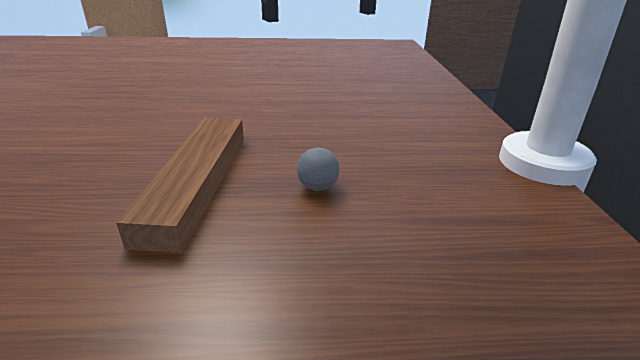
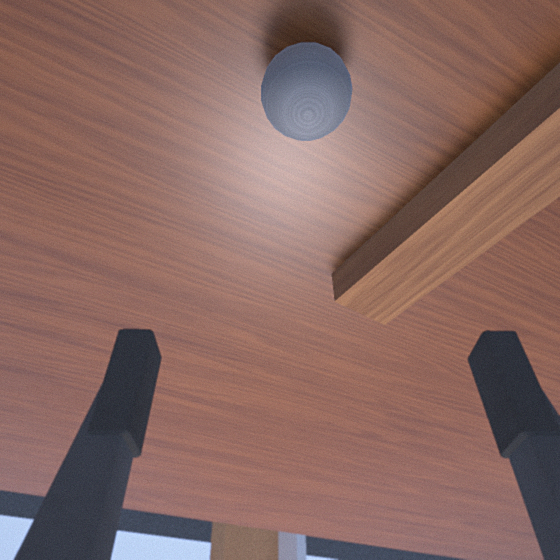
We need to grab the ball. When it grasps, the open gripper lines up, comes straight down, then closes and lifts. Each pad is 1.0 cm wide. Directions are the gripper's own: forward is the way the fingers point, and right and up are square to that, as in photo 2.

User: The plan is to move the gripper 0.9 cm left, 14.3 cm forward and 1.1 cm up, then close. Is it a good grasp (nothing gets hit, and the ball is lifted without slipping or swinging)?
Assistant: Yes

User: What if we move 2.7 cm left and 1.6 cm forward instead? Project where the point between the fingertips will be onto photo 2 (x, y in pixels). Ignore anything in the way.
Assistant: (212, 294)

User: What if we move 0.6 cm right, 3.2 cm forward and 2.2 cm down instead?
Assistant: (324, 305)

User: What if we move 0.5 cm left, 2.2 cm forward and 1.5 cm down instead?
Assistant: (292, 314)

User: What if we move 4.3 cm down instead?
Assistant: (306, 424)

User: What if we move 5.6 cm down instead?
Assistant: (304, 441)

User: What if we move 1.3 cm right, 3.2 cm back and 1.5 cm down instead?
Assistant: (377, 502)

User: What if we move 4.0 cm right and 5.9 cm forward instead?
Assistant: (425, 201)

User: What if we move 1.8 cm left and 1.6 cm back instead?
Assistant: (238, 402)
